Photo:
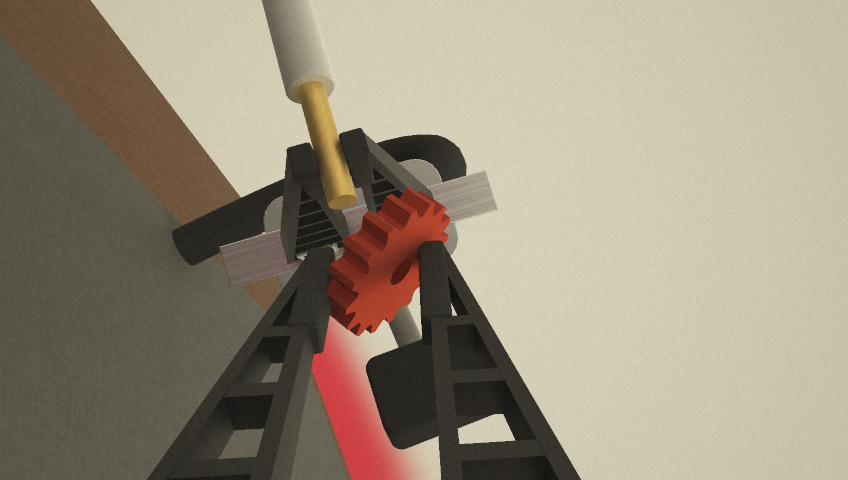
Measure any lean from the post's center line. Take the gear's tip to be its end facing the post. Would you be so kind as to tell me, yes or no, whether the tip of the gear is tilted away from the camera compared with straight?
Yes
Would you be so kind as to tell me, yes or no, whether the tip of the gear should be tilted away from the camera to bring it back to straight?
No
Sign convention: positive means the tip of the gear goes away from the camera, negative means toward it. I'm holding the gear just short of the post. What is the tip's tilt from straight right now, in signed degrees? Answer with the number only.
11
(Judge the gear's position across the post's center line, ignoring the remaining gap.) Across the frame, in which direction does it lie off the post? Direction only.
right
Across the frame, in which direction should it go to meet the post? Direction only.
left
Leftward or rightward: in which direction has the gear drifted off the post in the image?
Rightward
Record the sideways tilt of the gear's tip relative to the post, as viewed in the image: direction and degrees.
Left, 33°
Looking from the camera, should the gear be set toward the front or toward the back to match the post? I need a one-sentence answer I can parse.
It should be set toward the front.
